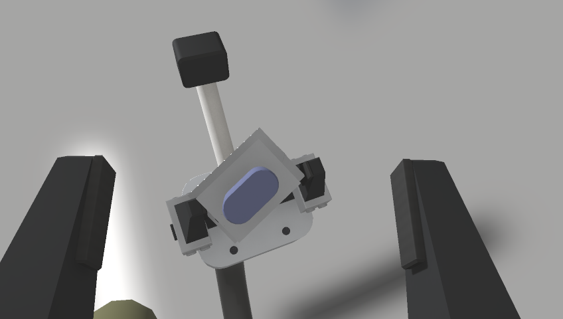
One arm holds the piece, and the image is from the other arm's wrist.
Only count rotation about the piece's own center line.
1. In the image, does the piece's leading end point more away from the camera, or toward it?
toward

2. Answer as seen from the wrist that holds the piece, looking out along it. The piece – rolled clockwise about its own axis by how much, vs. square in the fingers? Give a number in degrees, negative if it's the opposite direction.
26

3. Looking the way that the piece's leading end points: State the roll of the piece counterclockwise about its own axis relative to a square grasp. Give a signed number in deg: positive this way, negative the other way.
-26

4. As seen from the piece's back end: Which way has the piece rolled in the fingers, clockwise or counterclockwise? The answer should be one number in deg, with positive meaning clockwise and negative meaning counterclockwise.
26

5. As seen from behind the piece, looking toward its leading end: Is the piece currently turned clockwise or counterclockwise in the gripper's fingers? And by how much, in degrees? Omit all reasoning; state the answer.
26 deg clockwise
